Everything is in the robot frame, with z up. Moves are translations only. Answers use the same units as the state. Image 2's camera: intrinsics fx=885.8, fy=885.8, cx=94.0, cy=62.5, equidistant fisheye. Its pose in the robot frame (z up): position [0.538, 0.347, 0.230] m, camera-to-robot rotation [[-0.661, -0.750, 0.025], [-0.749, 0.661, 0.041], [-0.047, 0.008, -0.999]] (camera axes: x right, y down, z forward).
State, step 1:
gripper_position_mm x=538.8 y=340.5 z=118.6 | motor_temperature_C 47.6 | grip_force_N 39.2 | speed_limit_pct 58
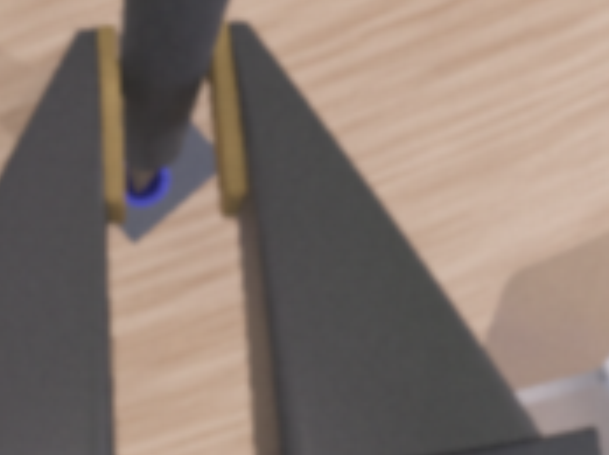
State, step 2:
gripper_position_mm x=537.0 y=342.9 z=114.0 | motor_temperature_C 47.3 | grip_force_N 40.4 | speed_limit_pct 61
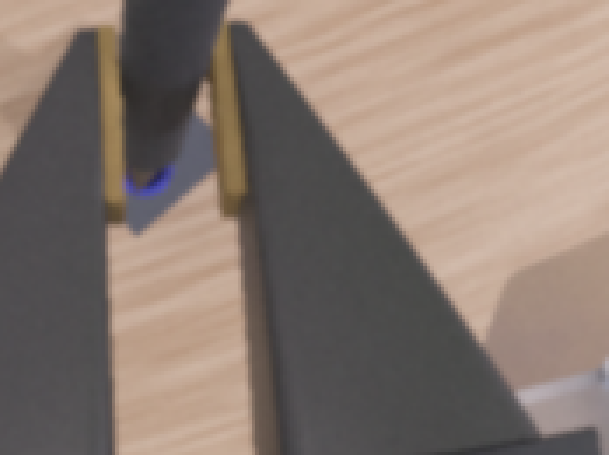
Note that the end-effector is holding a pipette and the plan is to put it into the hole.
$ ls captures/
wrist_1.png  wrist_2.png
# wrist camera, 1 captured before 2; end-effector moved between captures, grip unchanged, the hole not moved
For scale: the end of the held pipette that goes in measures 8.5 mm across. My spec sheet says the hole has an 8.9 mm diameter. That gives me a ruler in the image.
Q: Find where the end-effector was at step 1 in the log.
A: x=538.8 y=340.5 z=118.6
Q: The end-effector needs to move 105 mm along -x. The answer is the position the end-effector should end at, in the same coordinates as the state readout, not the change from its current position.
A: x=432.0 y=342.9 z=114.0
